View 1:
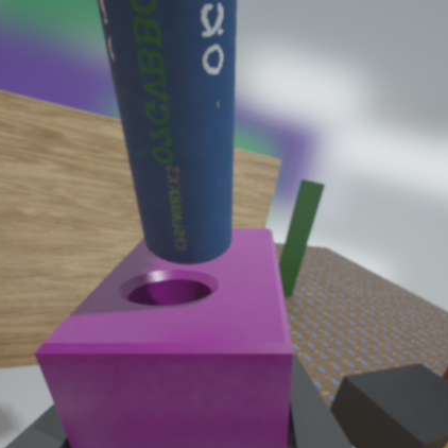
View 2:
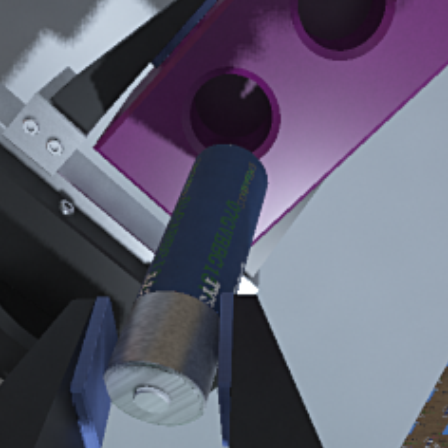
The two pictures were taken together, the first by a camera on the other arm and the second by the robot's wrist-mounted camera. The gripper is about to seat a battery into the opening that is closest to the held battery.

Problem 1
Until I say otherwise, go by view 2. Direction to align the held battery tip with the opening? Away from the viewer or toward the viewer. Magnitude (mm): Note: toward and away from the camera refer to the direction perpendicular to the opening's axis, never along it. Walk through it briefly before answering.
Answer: View 2: tip at [230, 176], opening at [231, 119]
View 1: tip at [188, 238], opening at [169, 285]
Let g be the gap along the axis, d the offset away from view 2's camera, and s the offset to the right in view 2
s ≈ 0.7 mm
In view 2 it looks 13.1 mm out along the axis: 0.24 g + 0.97 d - 0.01 s = 13.1
In view 1 it looks 9.3 mm out along the axis: 0.94 g - 0.31 d + 0.16 s = 9.3
Solving: g = 13.2 mm, d = 10.3 mm
So: Toward, 10.3 mm

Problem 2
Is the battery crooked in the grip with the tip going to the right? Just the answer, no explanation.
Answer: Yes

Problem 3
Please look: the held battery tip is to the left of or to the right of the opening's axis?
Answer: Right

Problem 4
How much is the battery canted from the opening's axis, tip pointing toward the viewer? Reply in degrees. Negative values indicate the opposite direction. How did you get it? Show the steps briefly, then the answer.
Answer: If it were straight, the battery would be seen about 18° from end-on
It's seen about 37° from end-on
Its back end leans 37 - 18 = 19° away from the viewer, so its tip points toward the viewer
So: +19
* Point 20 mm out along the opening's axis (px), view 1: [157, 197]
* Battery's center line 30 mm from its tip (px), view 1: [173, 56]
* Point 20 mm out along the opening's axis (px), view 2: [229, 141]
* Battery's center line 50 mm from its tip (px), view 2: [175, 332]
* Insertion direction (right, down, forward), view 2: [-0.04, -0.51, 0.86]
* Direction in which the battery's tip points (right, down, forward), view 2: [0.16, -0.73, 0.67]
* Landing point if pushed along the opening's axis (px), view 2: [231, 160]
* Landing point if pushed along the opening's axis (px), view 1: [194, 297]
